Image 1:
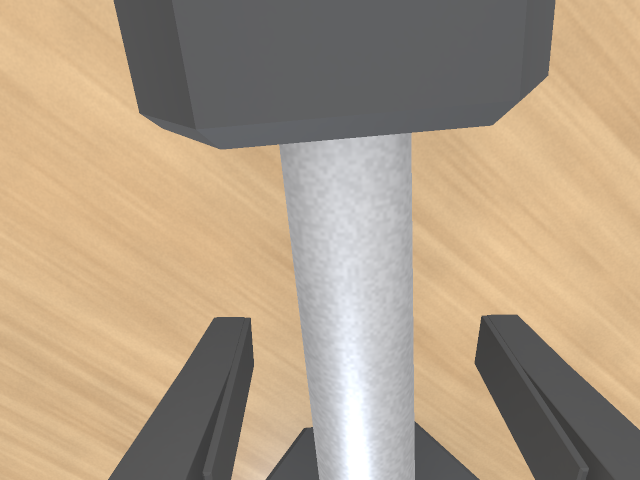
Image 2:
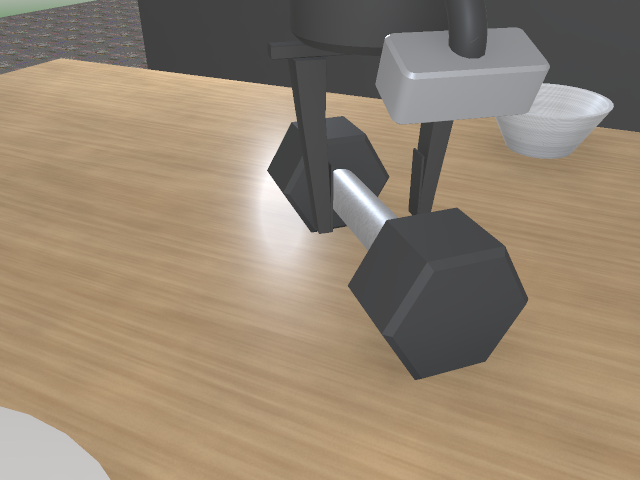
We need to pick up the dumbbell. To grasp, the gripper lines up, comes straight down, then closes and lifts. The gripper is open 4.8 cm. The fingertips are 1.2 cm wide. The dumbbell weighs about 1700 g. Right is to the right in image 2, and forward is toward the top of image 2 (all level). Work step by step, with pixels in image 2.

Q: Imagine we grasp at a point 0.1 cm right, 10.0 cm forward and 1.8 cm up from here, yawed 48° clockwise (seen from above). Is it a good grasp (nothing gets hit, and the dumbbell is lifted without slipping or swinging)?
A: Open fingertips: (332, 122) and (394, 134)
Their height above the table: 5.2 cm
Way in: clear.
Between the pads: nothing. They close 0.2 cm to the side of it.
Answer: No.
